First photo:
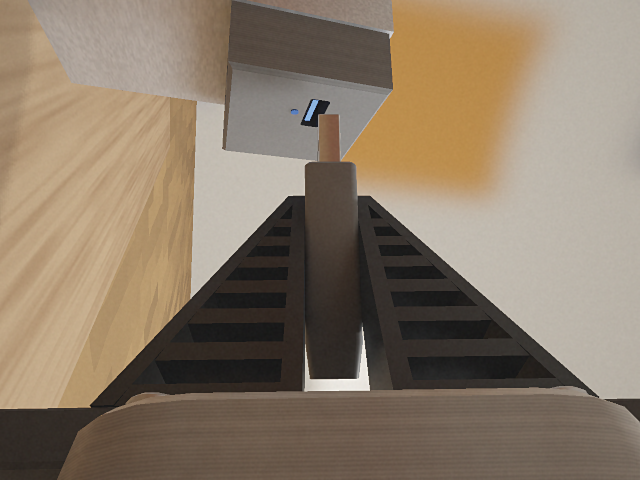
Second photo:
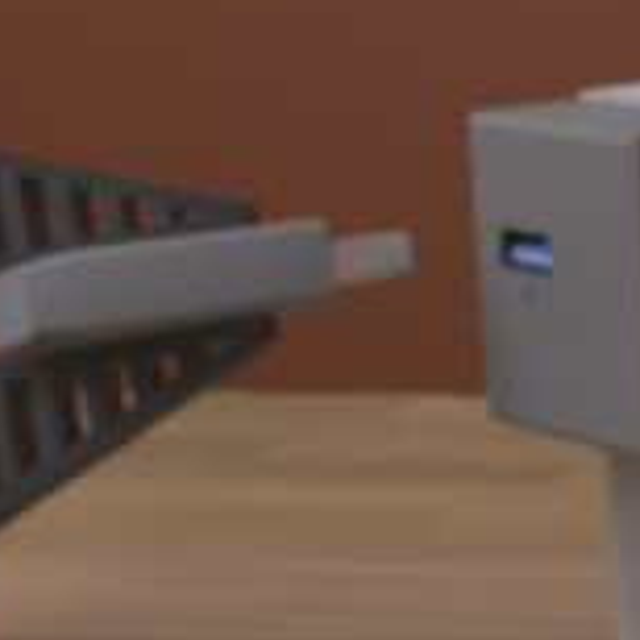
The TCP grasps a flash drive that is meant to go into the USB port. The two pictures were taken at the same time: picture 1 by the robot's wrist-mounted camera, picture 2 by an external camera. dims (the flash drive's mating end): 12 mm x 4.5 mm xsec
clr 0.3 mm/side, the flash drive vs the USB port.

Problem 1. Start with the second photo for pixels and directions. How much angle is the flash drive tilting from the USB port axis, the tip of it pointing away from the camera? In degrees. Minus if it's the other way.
0
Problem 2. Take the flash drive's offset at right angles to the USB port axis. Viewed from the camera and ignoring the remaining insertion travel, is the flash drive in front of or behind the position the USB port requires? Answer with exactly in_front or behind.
behind
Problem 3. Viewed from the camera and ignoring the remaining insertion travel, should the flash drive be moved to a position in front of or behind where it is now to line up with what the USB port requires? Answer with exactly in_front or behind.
in_front
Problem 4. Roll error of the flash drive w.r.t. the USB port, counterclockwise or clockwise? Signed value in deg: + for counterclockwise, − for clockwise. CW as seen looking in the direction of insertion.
14
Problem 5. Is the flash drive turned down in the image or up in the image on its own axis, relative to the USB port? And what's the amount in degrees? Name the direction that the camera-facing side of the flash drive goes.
Up, 14 degrees
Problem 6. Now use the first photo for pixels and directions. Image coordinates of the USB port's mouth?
(314, 113)
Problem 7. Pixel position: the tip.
(327, 128)
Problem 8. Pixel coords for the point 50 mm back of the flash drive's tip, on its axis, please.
(332, 363)
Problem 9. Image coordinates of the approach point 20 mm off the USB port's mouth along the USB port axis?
(315, 184)
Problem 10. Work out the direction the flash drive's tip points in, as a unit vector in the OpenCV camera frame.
[-0.01, -0.97, 0.25]
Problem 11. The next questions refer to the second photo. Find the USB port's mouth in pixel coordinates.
(525, 251)
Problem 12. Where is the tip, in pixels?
(390, 256)
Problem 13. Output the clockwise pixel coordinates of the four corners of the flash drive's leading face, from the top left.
(366, 246), (408, 231), (414, 267), (373, 281)
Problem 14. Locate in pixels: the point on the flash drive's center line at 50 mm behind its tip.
(22, 306)
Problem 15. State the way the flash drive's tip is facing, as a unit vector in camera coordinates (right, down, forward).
[0.90, -0.09, 0.42]
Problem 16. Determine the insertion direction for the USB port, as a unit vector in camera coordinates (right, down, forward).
[0.90, -0.09, 0.42]
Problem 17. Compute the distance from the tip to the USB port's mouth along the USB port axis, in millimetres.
11.9 mm
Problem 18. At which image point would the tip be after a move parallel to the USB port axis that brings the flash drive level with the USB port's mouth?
(474, 245)
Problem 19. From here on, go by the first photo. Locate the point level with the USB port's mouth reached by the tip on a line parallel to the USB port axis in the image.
(326, 82)
